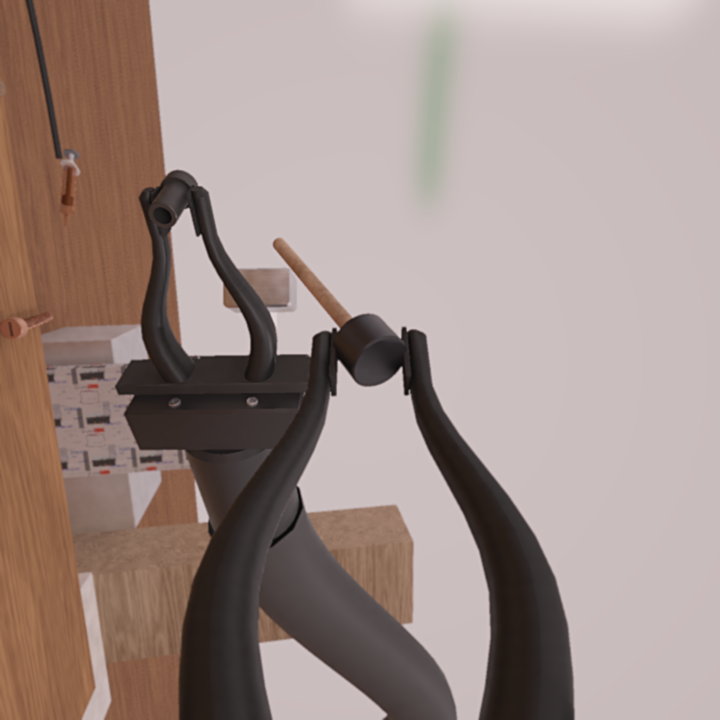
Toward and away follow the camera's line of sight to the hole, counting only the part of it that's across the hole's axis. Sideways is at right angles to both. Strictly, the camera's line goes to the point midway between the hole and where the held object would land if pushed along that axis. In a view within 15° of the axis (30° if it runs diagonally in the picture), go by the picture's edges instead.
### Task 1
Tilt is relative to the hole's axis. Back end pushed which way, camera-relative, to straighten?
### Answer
Away from the camera.
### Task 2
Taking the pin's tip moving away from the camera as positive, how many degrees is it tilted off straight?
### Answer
17°
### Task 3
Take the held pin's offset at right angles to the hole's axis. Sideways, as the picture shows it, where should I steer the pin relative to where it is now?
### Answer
Further left
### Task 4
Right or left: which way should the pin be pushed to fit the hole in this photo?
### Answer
It should be pushed to the left.
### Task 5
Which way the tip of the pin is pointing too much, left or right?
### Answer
It points too much to the left.
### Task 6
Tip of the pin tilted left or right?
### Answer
Left
